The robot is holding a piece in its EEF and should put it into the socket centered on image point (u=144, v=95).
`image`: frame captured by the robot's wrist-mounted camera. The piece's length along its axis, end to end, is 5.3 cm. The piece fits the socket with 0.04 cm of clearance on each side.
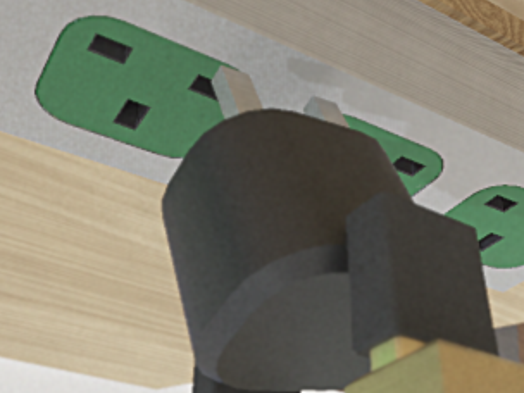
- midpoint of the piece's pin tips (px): [253, 125]
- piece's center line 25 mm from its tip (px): [287, 211]
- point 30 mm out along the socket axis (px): [123, 212]
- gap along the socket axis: 9 mm
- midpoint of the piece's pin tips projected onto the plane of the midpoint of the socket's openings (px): [255, 94]
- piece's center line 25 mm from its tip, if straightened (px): [248, 227]
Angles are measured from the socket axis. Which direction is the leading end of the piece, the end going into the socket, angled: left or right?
left
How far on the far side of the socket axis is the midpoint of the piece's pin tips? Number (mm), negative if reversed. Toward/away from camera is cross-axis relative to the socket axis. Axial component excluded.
-5
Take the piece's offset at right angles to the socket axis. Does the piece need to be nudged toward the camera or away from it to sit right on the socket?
Away from it
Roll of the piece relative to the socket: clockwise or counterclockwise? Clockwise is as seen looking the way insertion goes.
clockwise
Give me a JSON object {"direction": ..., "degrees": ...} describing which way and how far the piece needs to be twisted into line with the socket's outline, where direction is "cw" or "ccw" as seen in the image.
{"direction": "ccw", "degrees": 2}
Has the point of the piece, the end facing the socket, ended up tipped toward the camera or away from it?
Away from it
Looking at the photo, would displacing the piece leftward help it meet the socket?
Yes
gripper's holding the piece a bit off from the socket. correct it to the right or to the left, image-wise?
to the left
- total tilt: 19°
